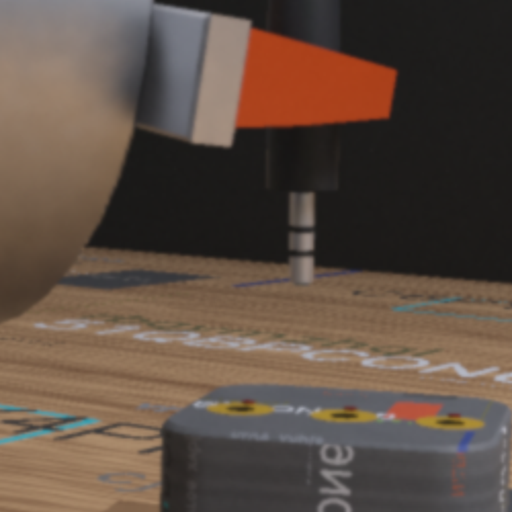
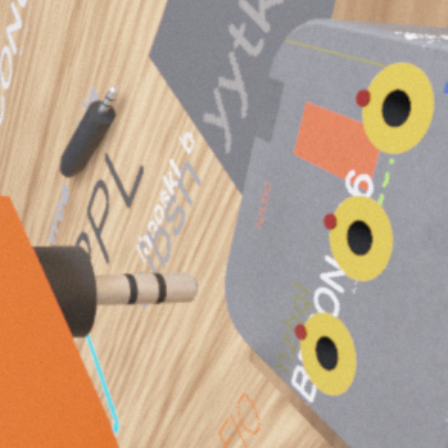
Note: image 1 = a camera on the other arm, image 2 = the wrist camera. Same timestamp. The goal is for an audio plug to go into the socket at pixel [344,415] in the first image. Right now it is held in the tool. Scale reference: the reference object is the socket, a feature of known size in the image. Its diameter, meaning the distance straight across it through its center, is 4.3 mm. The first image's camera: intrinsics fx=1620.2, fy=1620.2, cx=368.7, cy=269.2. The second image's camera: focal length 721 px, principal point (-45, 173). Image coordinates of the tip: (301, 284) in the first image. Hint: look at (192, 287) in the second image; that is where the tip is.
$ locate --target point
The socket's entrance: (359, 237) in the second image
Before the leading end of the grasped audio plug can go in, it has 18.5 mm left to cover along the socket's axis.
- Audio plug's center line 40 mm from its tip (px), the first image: (304, 6)
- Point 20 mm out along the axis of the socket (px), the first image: (349, 278)
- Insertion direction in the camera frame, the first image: [-0.04, 1.00, 0.09]
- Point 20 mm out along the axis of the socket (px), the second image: (200, 236)
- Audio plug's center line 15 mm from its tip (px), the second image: (71, 291)
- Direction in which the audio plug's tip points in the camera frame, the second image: [0.98, 0.00, 0.20]
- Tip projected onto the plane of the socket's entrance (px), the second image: (332, 286)
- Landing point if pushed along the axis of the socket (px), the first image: (297, 410)
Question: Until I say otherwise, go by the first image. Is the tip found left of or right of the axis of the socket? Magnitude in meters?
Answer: Left, 0.007 m
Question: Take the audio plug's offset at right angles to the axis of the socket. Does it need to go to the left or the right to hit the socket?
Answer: right
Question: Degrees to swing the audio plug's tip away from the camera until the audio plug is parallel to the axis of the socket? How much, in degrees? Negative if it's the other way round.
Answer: -1
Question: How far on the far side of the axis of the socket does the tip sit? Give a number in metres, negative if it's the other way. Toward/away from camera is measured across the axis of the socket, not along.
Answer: +0.003
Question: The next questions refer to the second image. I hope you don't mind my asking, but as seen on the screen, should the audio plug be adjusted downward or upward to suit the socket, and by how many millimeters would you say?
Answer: Upward, 6 mm
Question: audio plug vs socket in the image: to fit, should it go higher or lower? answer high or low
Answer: high
